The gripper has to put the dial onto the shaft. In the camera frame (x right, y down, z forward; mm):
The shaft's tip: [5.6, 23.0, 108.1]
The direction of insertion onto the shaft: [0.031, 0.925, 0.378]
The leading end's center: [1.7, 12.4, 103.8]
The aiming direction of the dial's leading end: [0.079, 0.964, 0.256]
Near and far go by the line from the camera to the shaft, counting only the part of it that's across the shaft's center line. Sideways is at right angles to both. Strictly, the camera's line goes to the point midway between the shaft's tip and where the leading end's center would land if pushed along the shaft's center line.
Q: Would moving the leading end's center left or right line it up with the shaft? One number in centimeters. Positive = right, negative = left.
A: 0.35
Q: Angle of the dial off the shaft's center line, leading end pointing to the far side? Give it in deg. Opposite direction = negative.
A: -7
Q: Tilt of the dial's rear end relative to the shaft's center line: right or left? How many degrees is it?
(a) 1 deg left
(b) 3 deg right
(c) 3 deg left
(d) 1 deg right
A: c
